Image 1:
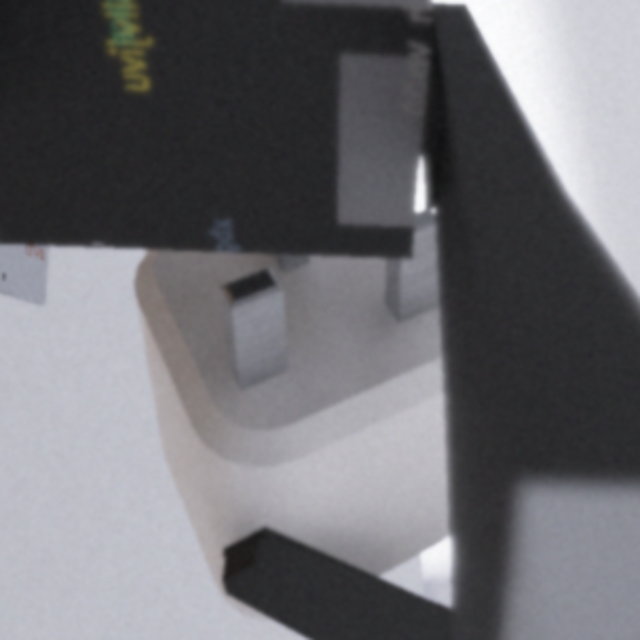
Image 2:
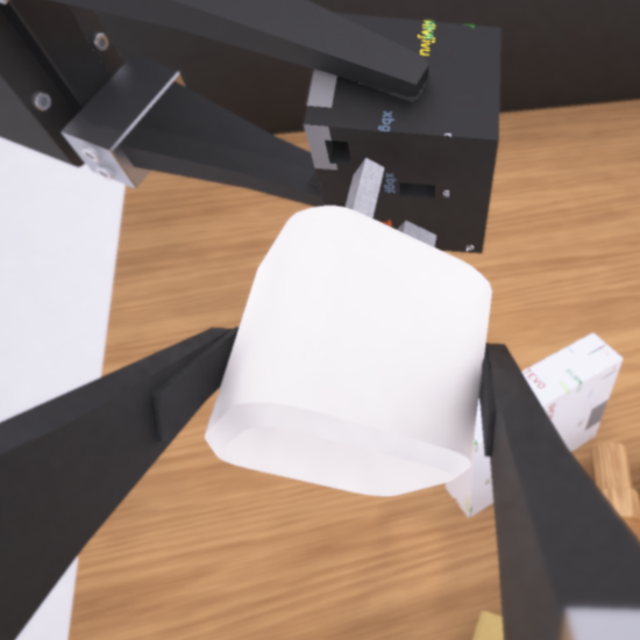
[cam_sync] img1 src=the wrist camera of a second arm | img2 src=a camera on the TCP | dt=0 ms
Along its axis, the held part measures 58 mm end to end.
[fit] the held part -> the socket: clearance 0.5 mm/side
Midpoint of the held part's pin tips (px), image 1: [304, 202]
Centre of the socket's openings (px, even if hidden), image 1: [256, 147]
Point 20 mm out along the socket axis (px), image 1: [262, 254]
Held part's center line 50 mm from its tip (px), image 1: [313, 440]
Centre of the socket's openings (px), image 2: [385, 188]
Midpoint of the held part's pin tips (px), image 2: [388, 216]
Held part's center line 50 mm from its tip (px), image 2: [341, 428]
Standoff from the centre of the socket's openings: 0.0120 m
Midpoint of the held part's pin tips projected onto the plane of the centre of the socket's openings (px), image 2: [392, 174]
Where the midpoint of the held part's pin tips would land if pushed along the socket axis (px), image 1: [303, 136]
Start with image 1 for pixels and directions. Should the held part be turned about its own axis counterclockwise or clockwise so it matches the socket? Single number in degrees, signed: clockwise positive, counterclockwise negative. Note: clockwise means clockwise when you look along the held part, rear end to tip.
-29.2
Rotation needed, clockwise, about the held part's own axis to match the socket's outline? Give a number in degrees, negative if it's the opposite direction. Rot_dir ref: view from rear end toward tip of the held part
-29.2
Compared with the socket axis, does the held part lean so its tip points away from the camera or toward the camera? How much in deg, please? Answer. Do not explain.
Away, 5.0 degrees
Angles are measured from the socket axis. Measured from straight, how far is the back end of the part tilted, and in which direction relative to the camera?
5.0°, toward the camera
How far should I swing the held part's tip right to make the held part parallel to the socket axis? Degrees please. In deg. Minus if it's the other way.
0.8
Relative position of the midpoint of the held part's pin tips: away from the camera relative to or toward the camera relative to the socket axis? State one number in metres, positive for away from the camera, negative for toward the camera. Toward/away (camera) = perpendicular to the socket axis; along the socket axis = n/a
0.0014
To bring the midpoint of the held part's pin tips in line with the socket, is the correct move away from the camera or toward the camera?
Toward
